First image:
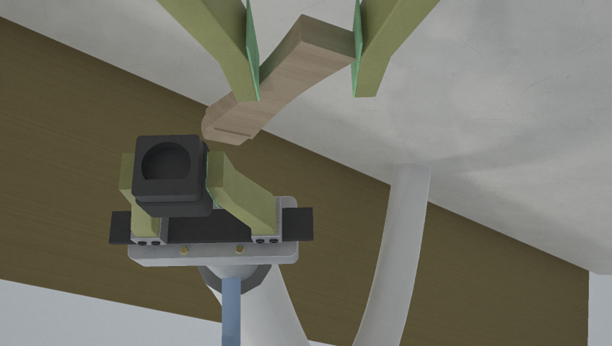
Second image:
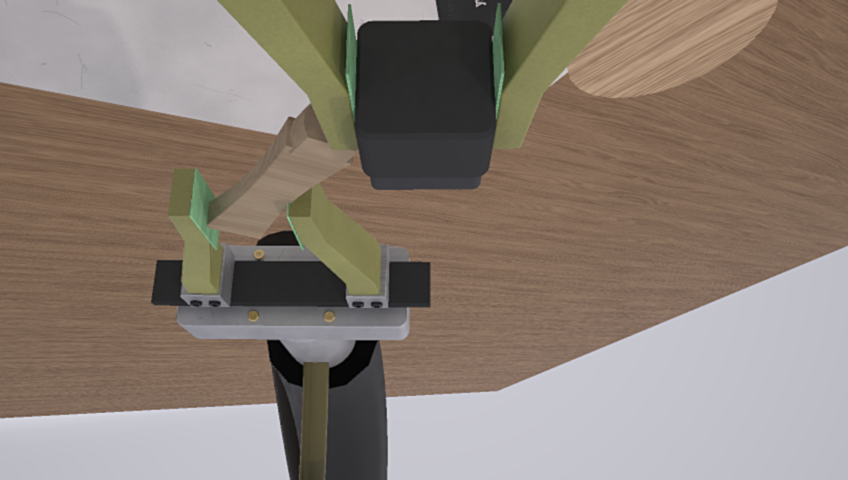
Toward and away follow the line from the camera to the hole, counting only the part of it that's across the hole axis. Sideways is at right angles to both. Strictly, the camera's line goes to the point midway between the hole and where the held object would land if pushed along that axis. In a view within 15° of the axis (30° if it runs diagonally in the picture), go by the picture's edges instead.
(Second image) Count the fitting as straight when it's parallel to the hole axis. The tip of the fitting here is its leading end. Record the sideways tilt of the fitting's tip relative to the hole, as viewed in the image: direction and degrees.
Right, 33°
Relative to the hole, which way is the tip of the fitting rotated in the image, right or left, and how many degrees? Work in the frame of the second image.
Right, 33 degrees
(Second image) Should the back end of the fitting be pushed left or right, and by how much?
Right, 33°
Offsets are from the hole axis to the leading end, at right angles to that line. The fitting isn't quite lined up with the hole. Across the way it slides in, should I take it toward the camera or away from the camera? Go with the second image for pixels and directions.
toward
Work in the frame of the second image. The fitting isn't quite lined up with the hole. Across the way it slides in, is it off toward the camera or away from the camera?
away
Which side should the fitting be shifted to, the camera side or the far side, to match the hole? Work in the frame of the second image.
The camera side, 13.1 mm.
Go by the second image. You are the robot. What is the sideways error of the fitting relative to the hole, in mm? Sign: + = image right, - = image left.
-23.6 mm
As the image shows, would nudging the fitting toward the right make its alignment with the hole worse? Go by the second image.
No
